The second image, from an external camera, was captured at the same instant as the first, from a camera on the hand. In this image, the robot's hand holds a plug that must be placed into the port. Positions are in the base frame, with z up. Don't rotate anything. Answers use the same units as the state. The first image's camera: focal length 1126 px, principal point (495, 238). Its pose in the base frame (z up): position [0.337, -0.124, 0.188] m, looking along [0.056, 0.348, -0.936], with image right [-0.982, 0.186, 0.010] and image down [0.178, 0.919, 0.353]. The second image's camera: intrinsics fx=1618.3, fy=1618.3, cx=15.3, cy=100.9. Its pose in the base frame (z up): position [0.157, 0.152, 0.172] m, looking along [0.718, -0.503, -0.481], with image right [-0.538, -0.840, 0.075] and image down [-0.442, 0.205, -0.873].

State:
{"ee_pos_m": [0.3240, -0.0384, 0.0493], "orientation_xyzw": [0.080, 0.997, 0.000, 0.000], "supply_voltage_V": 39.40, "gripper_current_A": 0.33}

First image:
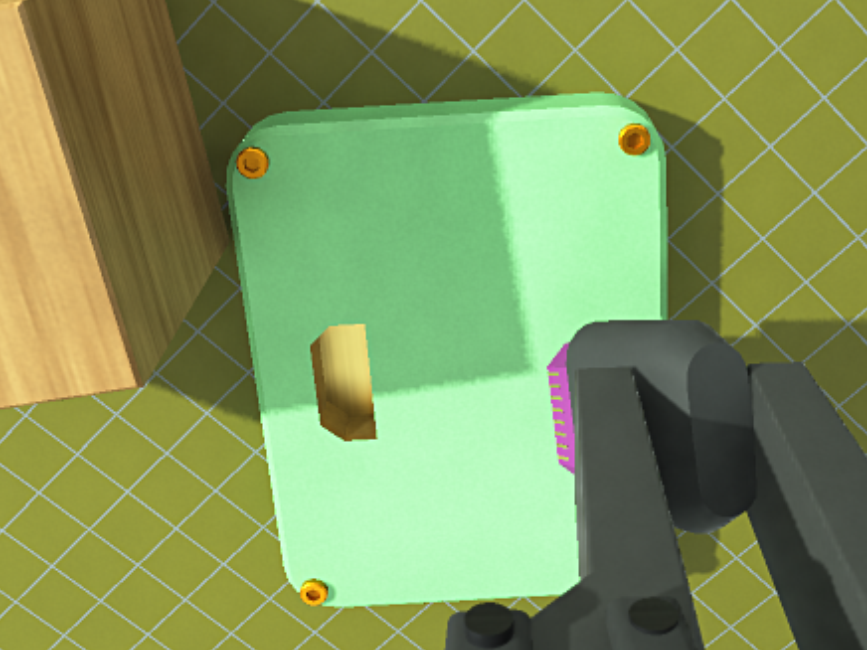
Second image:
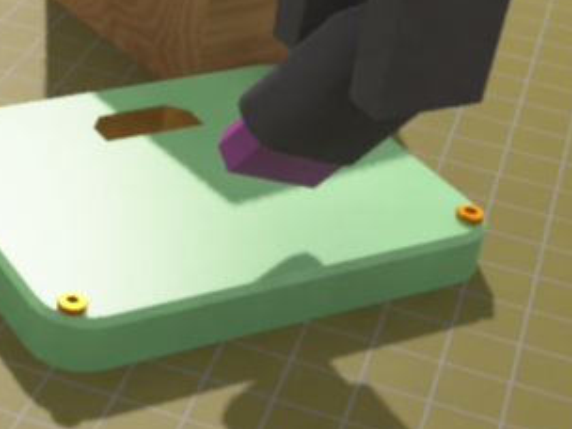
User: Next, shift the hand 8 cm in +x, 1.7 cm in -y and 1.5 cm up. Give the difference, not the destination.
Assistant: [0.0800, -0.0170, 0.0150]
